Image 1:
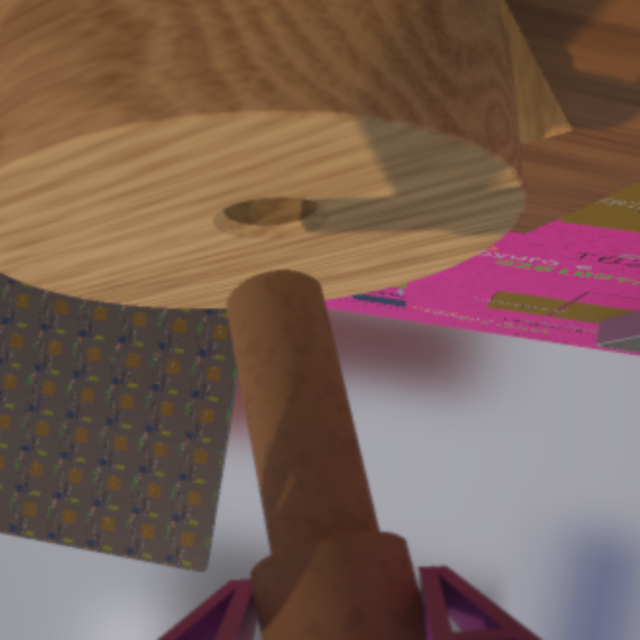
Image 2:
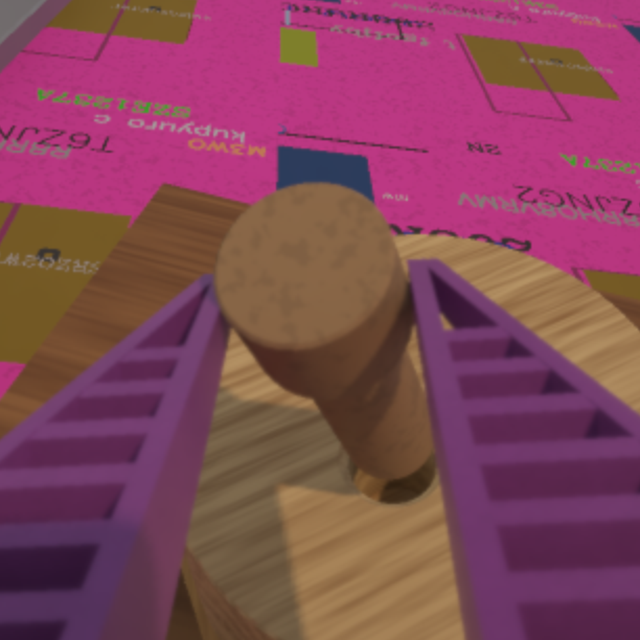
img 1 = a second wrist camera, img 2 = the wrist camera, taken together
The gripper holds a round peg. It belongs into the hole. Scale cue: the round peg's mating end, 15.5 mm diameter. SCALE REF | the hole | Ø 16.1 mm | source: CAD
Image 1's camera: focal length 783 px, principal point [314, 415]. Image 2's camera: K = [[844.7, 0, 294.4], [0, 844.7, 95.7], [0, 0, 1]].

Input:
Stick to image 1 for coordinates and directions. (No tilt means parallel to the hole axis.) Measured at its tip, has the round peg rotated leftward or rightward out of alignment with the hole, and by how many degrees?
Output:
Leftward, 7°
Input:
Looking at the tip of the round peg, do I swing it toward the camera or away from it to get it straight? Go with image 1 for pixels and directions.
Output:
Toward
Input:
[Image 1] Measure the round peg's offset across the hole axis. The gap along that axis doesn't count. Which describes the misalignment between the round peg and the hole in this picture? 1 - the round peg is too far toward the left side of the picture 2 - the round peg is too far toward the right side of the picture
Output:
1
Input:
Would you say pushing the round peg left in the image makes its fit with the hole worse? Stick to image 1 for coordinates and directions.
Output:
Yes
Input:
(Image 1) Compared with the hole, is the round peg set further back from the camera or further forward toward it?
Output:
Further forward
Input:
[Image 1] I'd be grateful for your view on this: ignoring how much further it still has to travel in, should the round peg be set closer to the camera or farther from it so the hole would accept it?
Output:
farther
